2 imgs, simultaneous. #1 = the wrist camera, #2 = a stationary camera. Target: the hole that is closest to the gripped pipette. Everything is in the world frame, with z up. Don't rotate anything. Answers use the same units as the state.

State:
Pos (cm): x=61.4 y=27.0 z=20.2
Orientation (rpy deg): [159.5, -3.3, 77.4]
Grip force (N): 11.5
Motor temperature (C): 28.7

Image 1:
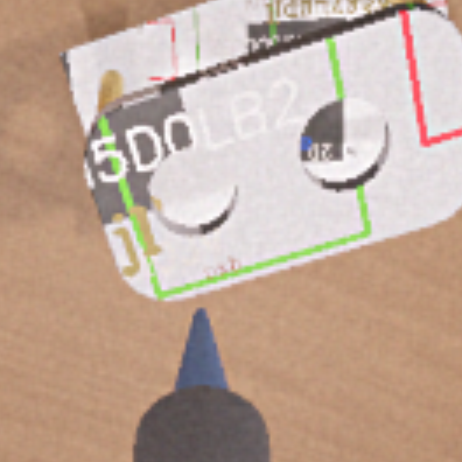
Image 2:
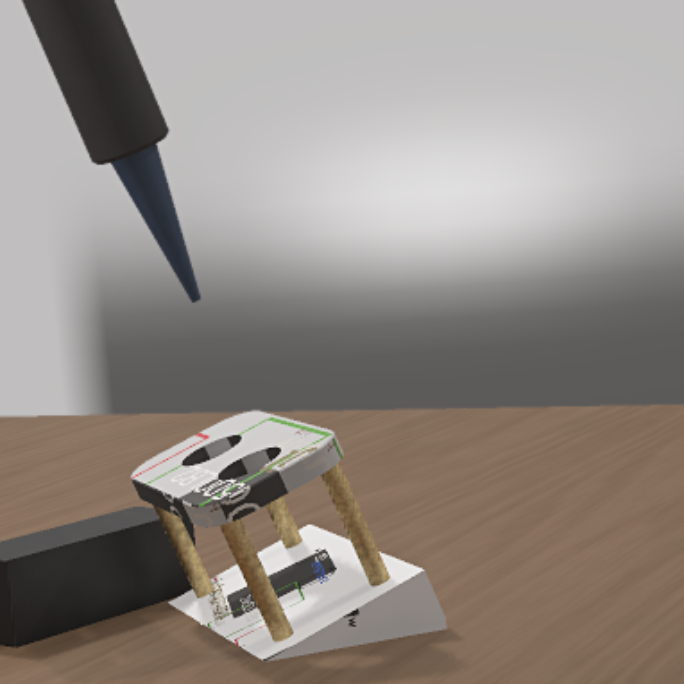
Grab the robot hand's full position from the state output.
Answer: x=61.4 y=27.0 z=20.2
